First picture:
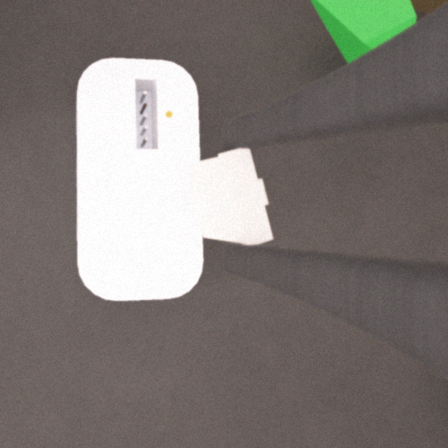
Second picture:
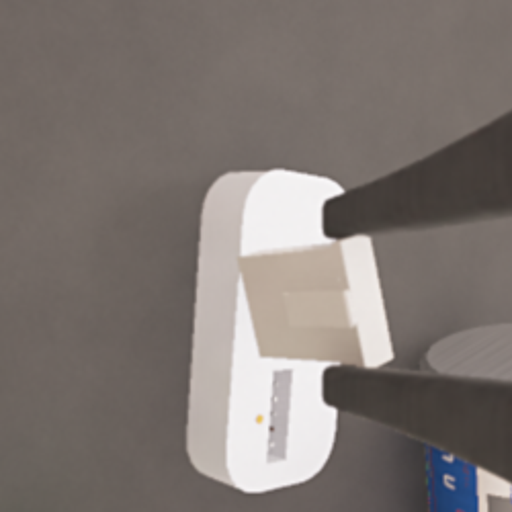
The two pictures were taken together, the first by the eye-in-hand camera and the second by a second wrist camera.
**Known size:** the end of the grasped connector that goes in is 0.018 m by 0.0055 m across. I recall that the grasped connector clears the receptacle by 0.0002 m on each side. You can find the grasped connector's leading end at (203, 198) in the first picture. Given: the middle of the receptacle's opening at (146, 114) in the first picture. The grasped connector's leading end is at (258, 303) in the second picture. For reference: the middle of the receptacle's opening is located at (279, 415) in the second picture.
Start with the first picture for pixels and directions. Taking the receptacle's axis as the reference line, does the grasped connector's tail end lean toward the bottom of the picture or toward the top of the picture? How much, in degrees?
down, 6.1°

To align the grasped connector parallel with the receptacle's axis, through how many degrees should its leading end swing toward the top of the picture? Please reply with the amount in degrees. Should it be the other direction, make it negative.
-6.1

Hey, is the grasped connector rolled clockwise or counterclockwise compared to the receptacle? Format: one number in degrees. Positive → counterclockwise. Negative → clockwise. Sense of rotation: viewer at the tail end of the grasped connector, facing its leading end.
16.1

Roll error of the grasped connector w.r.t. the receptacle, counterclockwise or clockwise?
counterclockwise

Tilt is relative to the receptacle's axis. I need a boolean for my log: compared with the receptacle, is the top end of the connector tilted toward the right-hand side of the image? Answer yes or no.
yes

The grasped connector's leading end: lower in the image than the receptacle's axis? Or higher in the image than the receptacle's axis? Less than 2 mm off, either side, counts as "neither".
lower

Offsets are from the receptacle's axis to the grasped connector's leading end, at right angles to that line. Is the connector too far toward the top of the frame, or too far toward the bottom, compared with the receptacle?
Too far toward the bottom

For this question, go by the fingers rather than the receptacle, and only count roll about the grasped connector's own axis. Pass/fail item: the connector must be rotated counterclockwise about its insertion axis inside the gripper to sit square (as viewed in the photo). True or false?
False

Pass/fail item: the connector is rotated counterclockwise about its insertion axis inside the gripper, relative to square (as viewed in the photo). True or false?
True

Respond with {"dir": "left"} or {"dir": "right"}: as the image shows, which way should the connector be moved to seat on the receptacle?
{"dir": "left"}

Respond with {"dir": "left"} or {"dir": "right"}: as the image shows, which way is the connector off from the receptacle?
{"dir": "right"}
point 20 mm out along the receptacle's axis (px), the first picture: (160, 89)
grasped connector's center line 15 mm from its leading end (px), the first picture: (227, 197)
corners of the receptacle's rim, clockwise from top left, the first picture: (134, 78), (157, 79), (158, 149), (135, 149)
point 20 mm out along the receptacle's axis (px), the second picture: (363, 439)
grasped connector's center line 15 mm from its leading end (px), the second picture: (318, 302)
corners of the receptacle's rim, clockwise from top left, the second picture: (272, 369), (293, 368), (286, 460), (265, 464)
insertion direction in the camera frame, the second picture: [-0.70, -0.11, 0.71]
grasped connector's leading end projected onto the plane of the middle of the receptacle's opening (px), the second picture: (239, 301)
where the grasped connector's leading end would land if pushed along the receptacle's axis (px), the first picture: (199, 200)
